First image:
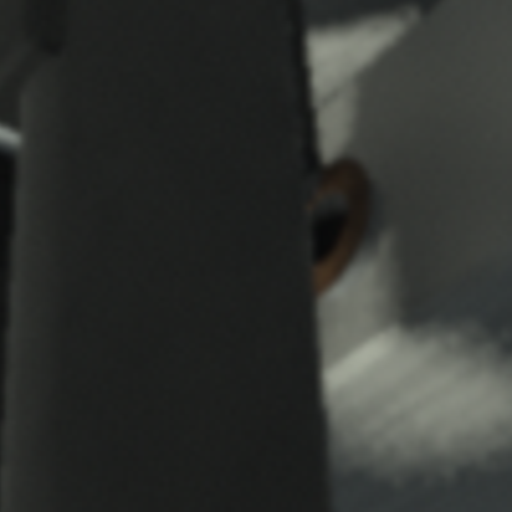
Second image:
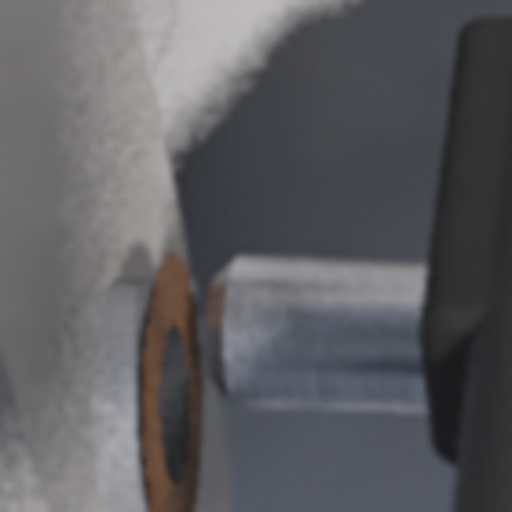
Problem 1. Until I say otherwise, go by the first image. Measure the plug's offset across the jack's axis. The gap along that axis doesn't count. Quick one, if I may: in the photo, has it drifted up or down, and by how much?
Up, 2 mm
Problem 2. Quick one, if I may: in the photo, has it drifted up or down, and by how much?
Up, 2 mm
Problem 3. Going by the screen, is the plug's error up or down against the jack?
The error is up on the screen.
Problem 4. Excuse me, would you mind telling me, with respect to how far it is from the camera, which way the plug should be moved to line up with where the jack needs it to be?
Nearer the camera
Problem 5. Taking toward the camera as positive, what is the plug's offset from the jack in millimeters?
-3 mm
